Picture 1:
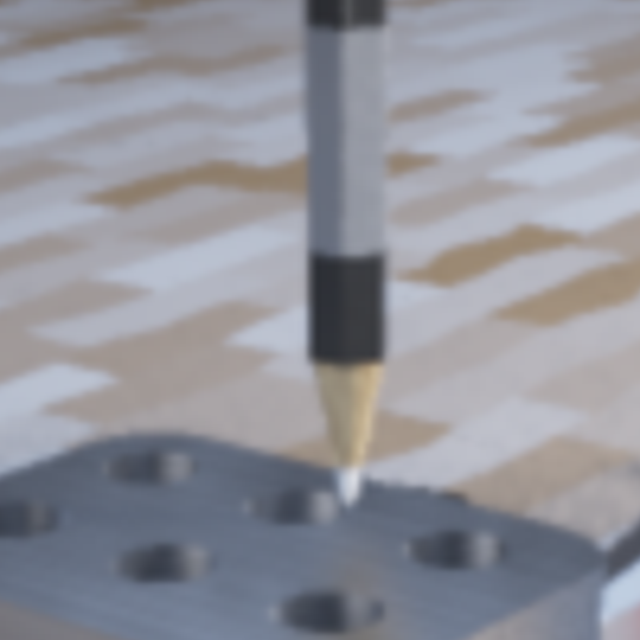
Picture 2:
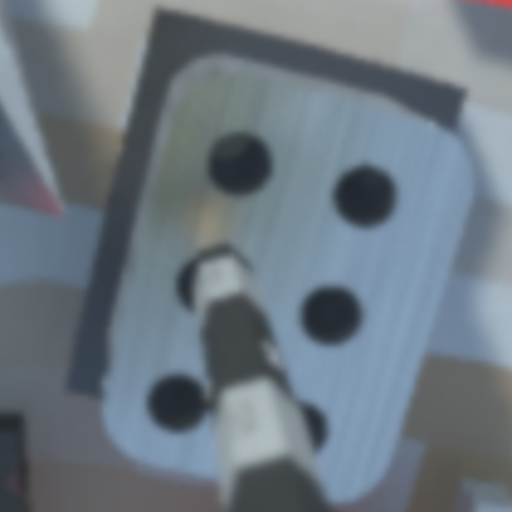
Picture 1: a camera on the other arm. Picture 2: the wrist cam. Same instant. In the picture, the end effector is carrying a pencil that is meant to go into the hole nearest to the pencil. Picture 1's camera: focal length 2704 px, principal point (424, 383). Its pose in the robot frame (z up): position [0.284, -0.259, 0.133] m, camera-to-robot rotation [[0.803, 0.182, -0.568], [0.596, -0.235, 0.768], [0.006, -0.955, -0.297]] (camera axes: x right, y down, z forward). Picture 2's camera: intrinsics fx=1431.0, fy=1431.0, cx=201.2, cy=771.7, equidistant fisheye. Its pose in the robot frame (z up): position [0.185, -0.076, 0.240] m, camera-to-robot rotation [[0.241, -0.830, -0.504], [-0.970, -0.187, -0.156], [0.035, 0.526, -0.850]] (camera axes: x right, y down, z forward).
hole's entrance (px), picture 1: (296, 507)
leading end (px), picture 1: (347, 502)
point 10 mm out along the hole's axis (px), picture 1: (295, 394)
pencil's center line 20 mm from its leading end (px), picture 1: (347, 269)
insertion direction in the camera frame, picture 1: [-0.01, 0.95, 0.30]
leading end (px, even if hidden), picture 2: (215, 249)
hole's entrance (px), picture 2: (208, 285)
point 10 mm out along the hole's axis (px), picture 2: (211, 302)
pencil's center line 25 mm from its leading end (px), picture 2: (225, 291)
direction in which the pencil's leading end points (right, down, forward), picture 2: [-0.04, -0.53, 0.85]
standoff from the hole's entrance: 1.5 mm
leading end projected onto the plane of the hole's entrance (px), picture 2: (215, 247)
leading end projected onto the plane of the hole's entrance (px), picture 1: (348, 519)
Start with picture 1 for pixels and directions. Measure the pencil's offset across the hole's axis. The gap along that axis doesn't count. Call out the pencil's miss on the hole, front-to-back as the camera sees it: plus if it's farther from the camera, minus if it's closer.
-3.0 mm
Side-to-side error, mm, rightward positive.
4.3 mm
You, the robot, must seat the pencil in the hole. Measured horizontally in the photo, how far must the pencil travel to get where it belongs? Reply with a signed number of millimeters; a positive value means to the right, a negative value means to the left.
-4.3 mm
